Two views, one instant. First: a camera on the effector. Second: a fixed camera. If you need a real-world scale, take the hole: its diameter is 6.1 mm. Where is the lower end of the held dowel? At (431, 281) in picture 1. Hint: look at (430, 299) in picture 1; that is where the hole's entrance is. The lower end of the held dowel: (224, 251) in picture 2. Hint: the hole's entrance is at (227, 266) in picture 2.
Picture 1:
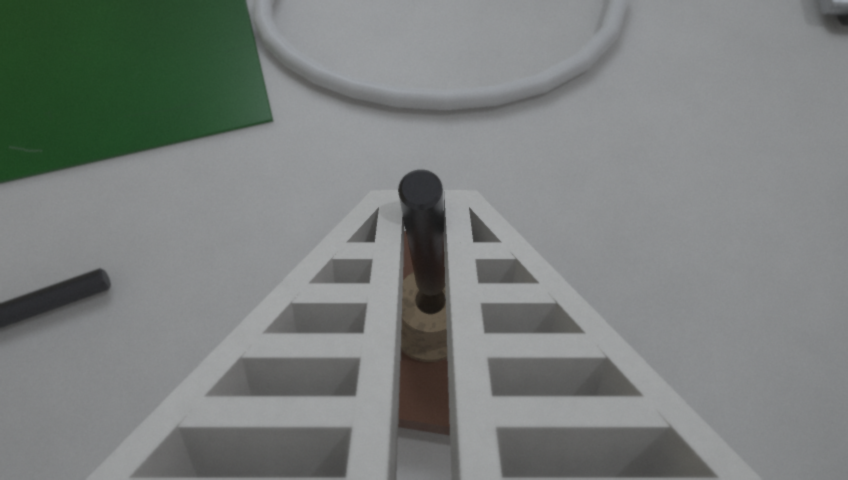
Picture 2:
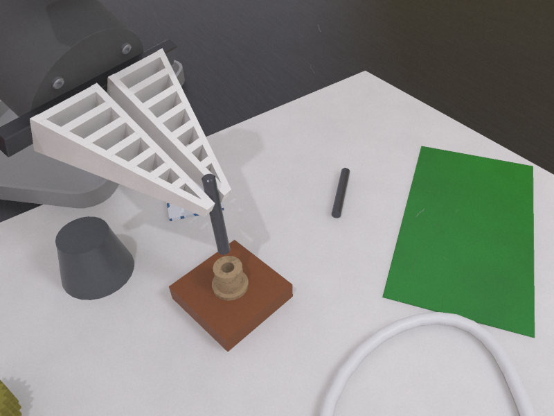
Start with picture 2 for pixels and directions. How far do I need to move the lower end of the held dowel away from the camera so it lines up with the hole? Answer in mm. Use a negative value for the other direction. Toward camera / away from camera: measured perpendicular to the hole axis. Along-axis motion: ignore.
-0.4
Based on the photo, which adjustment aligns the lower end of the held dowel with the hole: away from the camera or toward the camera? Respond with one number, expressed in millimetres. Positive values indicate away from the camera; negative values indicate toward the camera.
-0.4
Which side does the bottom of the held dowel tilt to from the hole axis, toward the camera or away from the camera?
toward
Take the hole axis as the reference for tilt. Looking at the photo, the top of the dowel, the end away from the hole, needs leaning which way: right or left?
right
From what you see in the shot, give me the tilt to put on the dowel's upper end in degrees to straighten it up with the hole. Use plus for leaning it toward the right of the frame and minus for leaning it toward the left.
2°
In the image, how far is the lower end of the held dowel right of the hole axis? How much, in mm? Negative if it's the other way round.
-0.4
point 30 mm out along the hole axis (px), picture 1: (432, 229)
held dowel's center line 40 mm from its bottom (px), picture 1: (420, 189)
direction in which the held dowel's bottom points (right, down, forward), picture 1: [0.04, 0.35, 0.94]
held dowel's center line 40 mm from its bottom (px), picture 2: (208, 177)
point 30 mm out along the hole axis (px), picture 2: (220, 221)
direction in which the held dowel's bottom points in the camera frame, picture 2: [0.09, 0.78, 0.61]
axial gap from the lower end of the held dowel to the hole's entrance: 10.5 mm
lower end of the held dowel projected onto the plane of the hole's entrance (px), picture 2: (226, 266)
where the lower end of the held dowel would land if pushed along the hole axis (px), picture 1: (430, 302)
